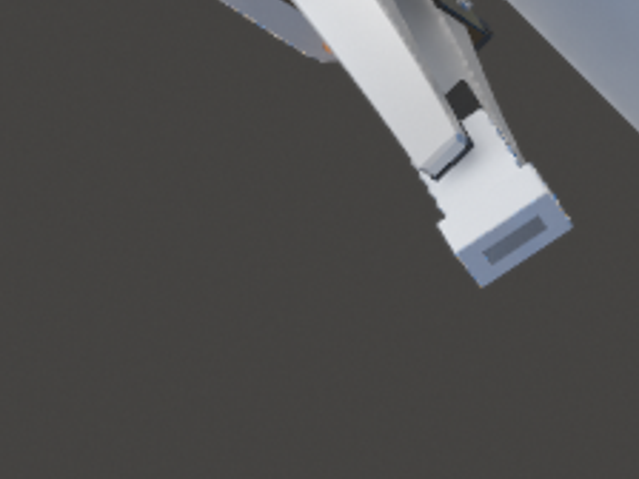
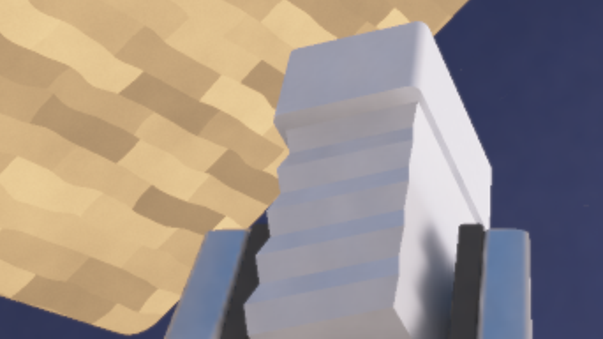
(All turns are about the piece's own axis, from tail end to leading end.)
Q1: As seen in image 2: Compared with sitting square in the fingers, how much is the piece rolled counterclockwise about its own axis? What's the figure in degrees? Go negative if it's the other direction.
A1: 15

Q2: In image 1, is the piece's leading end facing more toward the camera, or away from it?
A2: toward

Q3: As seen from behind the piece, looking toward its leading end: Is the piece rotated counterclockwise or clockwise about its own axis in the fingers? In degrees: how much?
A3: counterclockwise, 15 deg

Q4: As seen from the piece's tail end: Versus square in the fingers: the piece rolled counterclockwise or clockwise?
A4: counterclockwise
